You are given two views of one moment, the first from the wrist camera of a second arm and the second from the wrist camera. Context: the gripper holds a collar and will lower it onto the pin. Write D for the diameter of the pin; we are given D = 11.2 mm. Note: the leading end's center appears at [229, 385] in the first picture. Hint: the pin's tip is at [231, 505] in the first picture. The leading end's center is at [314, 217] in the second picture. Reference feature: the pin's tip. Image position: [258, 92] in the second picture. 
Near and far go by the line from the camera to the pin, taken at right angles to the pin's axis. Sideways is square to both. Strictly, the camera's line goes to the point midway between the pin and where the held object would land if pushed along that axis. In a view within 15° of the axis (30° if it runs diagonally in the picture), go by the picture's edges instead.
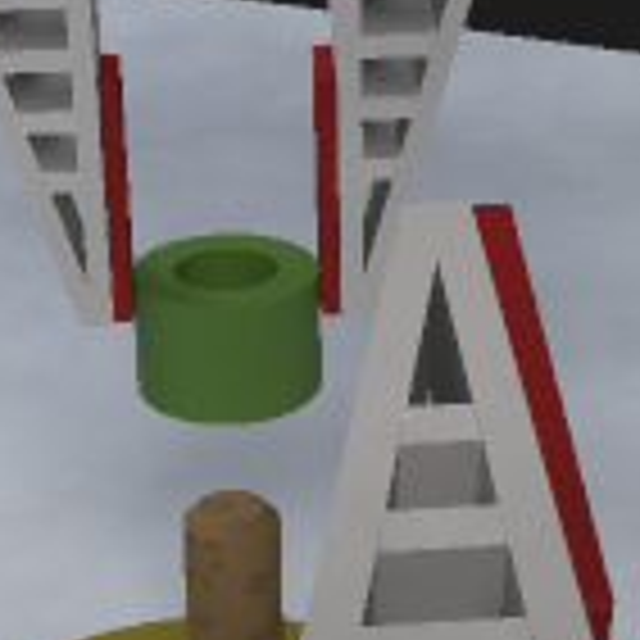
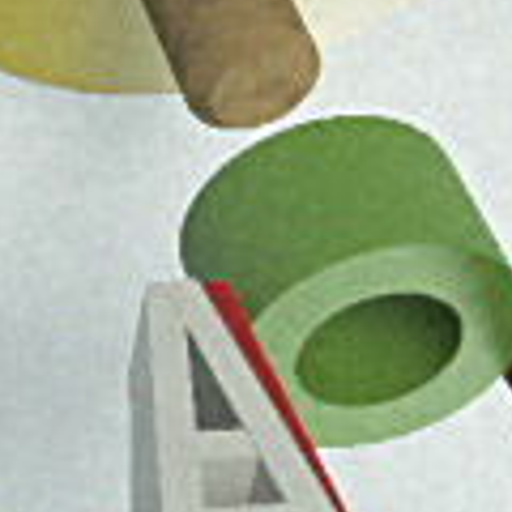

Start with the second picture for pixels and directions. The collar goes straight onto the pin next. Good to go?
Yes. It's lined up and straight, so slide it straight on.

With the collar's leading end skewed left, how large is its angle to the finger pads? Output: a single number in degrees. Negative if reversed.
-0.7
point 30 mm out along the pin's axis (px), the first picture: [223, 262]
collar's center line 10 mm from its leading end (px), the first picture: [227, 303]
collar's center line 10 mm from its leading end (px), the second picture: [359, 310]
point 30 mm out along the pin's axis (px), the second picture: [386, 359]
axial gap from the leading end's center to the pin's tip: 15.1 mm
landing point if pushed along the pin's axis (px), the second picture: [255, 92]
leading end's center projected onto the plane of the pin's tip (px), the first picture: [233, 505]
